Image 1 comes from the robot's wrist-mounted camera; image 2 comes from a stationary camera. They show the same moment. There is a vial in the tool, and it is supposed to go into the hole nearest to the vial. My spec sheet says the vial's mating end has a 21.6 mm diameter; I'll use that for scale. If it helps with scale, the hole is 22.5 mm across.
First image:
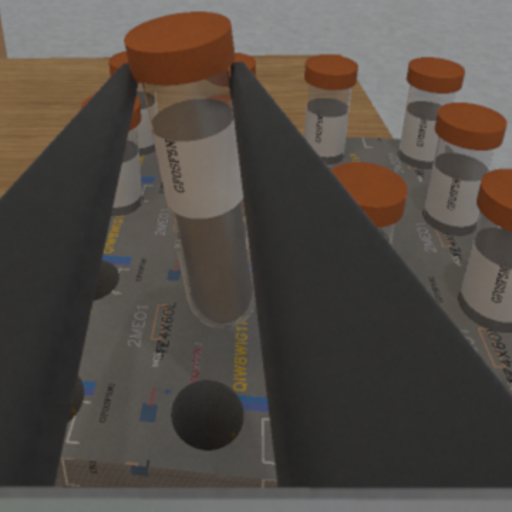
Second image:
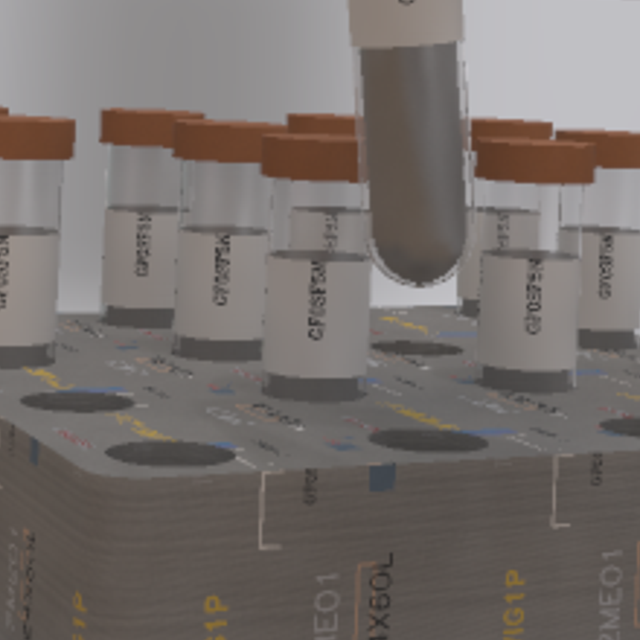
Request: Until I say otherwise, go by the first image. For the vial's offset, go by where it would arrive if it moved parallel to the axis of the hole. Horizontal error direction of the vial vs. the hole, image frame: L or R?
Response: R

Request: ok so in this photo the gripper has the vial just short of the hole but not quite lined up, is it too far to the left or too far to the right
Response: too far to the right

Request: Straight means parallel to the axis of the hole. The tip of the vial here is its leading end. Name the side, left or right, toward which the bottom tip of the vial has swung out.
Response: right

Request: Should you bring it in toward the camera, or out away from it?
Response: In toward the camera
